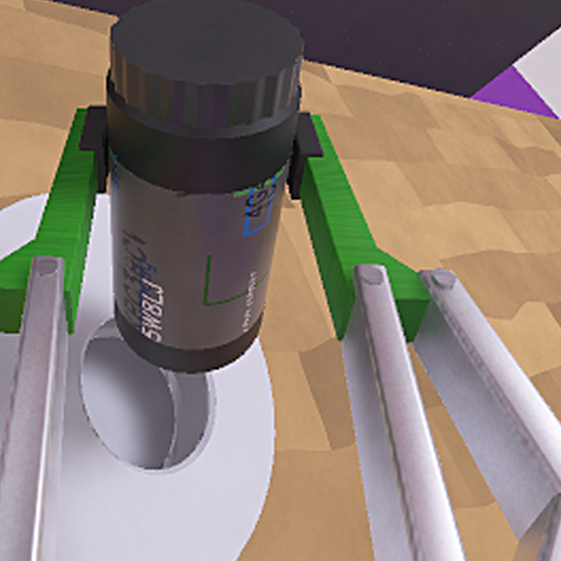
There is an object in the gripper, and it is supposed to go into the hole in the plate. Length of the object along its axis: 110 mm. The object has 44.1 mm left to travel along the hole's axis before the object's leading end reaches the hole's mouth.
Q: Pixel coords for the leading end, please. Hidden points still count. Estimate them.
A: [187, 306]
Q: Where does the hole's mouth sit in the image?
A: [150, 382]
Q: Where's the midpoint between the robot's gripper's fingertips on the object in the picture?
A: [197, 131]
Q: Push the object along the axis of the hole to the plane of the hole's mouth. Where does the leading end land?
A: [129, 352]
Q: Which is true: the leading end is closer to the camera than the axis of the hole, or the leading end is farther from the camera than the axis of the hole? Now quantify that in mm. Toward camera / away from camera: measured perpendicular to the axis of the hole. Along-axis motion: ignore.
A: Closer, 2 mm
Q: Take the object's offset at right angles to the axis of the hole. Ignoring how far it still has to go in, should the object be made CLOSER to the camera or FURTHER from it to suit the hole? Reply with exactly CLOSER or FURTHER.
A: FURTHER
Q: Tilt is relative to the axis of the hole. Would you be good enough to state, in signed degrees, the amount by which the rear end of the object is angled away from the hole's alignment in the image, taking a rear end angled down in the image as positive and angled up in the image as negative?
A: -26.4°
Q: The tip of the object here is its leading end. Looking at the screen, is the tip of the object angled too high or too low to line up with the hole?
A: Too low
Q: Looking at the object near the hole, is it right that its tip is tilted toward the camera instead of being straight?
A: No
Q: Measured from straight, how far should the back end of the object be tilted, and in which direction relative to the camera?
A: 16.4°, away from the camera
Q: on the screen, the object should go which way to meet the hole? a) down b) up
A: a
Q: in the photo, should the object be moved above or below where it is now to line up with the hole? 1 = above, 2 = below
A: 2
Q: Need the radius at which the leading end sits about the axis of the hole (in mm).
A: 14 mm
